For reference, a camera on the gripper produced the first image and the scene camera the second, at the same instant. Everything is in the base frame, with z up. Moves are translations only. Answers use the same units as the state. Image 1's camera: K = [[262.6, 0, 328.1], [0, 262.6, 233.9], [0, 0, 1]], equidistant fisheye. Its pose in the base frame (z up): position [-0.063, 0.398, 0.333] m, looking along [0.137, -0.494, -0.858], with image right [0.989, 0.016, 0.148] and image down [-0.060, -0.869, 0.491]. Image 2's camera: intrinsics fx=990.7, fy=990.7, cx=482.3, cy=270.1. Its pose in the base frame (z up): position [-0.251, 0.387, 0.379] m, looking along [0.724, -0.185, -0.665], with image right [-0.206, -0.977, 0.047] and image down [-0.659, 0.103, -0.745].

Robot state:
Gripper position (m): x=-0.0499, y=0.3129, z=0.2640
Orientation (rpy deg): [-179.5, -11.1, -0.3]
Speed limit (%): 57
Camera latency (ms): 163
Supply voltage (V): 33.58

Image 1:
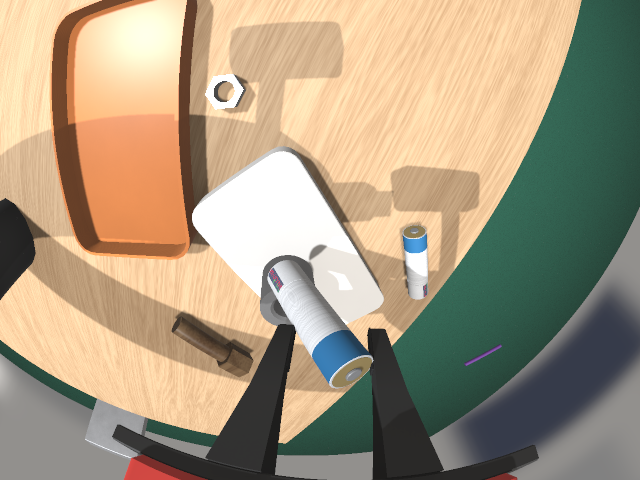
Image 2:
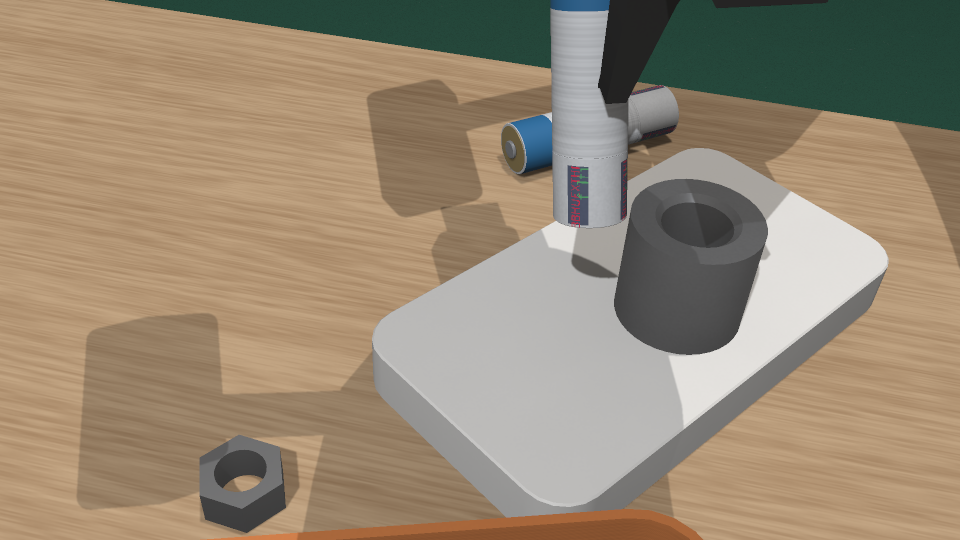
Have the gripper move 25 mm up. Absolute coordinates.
x=-0.0499, y=0.3129, z=0.2890

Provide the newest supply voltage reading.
33.58 V
